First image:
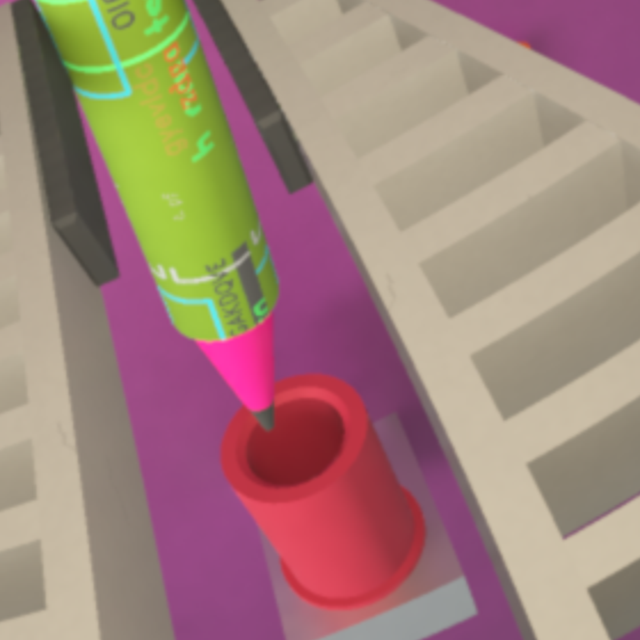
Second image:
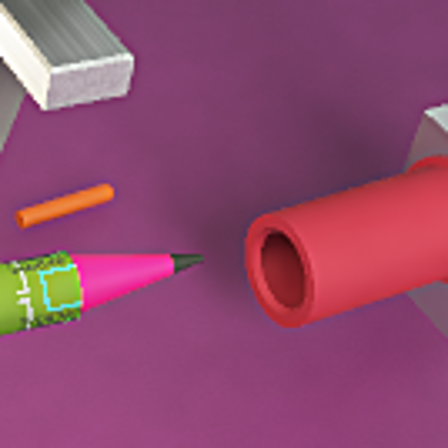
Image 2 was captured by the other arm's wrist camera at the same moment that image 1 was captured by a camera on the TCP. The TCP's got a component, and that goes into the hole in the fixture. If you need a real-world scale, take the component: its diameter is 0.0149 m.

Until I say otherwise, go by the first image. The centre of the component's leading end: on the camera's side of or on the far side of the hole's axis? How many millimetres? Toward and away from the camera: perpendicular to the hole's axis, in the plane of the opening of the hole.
13 mm to the camera's side
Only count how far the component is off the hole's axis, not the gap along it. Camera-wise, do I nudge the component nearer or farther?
farther
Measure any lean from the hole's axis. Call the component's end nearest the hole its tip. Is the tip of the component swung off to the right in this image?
No.
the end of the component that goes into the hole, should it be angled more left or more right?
right
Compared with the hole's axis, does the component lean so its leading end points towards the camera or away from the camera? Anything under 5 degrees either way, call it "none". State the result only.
none
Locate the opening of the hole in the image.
(292, 436)
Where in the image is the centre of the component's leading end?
(269, 426)
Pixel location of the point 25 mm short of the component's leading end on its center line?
(234, 325)
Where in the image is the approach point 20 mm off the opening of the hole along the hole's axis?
(258, 377)
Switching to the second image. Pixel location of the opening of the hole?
(278, 271)
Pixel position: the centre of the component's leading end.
(201, 257)
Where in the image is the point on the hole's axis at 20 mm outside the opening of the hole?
(203, 295)
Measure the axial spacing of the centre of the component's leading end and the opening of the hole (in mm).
23
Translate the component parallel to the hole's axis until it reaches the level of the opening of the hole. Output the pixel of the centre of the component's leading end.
(292, 230)
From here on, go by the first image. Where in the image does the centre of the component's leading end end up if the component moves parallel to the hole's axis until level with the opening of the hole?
(309, 494)
